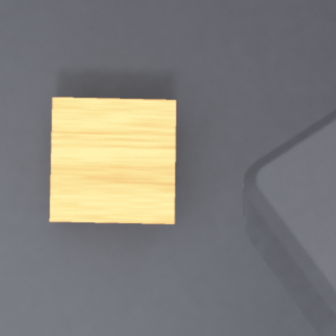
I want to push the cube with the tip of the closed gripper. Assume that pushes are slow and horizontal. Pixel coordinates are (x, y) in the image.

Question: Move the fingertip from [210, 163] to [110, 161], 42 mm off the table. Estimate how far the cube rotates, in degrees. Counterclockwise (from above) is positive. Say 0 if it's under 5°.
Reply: 0
